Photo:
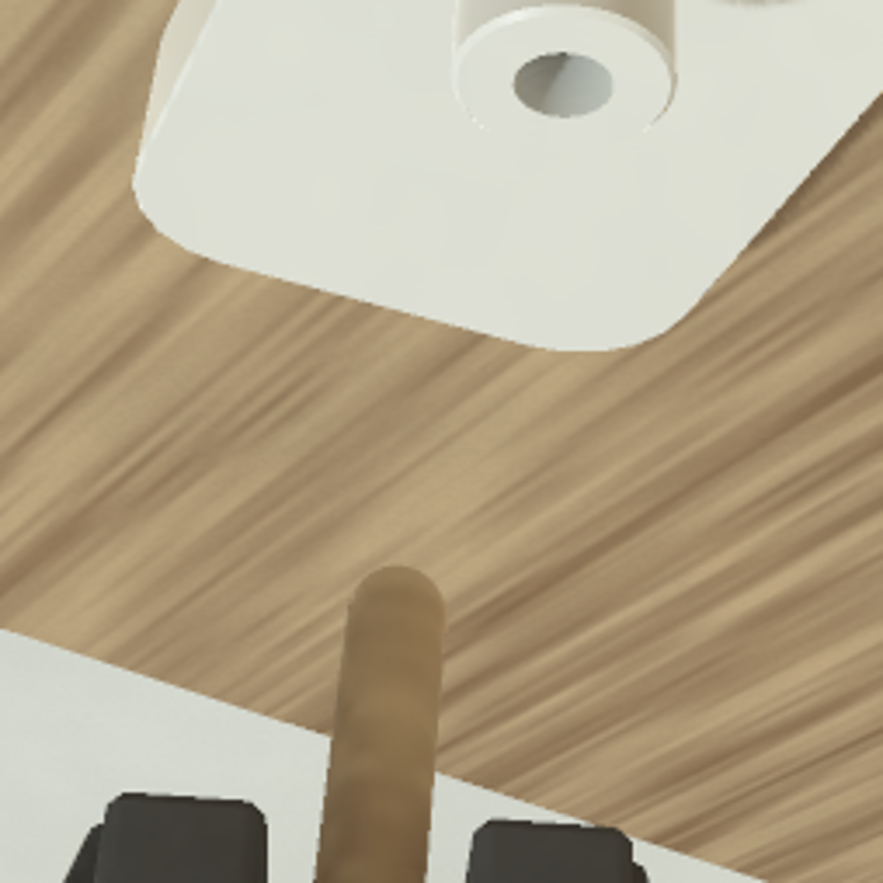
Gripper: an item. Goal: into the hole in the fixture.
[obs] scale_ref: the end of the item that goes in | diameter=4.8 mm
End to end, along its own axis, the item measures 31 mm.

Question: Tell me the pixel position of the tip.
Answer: [400, 576]

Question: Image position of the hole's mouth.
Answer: [563, 85]

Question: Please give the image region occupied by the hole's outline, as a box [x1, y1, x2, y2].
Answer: [513, 52, 613, 117]

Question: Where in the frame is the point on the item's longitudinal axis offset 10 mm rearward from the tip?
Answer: [381, 763]

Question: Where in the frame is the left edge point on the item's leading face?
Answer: [378, 574]

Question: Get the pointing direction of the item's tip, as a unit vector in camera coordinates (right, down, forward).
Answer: [0.06, -0.58, 0.81]

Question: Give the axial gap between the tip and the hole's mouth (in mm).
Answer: 30.4 mm

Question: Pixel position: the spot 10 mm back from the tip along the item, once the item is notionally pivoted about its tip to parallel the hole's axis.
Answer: [385, 781]

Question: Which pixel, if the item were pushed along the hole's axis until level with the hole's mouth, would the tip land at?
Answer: [437, 92]

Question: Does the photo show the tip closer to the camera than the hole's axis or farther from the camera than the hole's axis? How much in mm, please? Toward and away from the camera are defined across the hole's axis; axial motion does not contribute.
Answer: farther, 1.2 mm

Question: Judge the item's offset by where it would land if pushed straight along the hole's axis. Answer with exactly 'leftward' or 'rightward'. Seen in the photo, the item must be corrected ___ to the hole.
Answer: rightward

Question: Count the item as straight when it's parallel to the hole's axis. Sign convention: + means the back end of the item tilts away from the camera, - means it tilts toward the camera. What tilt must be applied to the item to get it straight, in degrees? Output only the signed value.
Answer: +9

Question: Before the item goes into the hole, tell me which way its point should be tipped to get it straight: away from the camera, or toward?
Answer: Toward
